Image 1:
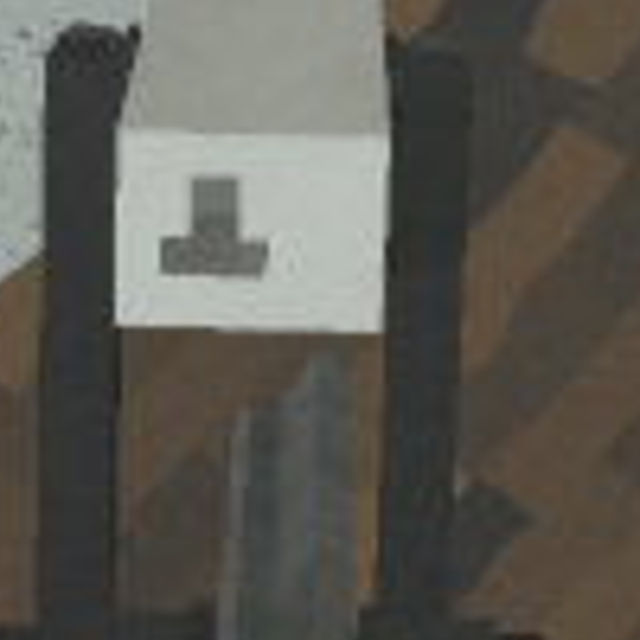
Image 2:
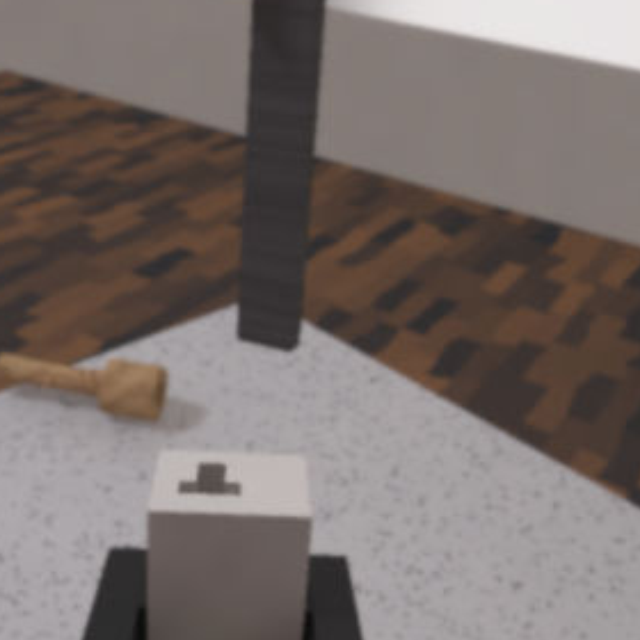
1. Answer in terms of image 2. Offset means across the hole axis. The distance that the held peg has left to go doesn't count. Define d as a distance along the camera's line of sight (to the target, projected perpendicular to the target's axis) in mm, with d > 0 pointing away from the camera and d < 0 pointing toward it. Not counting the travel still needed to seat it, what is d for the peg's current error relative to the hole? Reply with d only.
-4.5
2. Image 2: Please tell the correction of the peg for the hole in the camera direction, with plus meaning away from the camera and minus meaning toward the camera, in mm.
+4.5 mm
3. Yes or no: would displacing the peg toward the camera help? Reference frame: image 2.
No
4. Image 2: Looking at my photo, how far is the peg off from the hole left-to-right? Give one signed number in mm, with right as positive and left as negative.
+8.1 mm
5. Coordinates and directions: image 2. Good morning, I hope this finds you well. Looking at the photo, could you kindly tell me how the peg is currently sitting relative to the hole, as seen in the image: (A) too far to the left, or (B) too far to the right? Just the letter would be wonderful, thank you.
B
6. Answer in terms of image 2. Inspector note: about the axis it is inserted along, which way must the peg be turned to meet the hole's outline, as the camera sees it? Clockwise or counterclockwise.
counterclockwise
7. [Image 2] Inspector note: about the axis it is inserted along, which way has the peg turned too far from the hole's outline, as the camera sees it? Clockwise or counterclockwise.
clockwise
